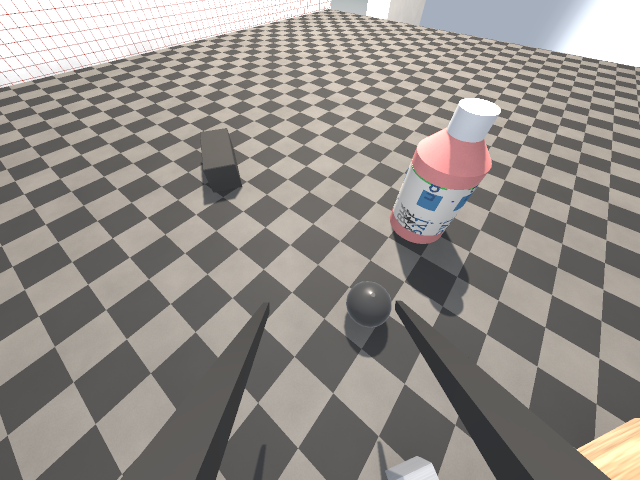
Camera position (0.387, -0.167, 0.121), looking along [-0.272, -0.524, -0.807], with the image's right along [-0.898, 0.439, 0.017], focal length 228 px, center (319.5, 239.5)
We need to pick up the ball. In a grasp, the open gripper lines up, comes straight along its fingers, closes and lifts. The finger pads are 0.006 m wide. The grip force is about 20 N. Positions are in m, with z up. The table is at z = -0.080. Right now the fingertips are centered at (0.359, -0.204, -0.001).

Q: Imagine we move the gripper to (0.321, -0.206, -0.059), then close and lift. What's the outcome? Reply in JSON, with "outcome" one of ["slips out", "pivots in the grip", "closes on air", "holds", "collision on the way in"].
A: {"outcome": "holds"}

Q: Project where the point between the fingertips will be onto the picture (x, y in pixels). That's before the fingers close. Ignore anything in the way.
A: (368, 308)

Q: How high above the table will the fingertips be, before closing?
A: 0.021 m
